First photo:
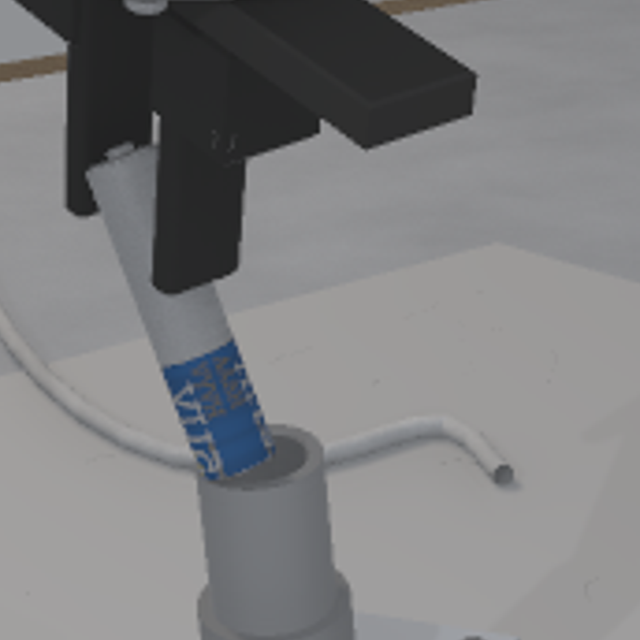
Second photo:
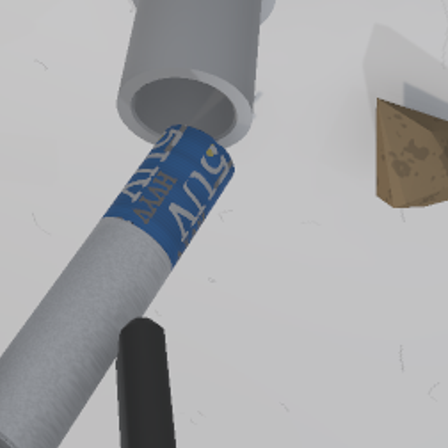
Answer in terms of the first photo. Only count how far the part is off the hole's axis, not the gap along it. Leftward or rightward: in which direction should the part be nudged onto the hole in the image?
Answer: Rightward
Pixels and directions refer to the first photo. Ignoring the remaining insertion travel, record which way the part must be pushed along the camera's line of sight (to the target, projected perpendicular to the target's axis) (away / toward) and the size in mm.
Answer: Away, 5.3 mm
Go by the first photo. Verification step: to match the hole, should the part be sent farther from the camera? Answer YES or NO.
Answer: YES
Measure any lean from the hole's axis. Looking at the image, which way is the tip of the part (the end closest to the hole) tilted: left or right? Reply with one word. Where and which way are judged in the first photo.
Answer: right
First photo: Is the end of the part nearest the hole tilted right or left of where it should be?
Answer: right
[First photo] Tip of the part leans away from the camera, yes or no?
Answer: No
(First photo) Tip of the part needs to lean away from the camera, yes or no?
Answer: Yes
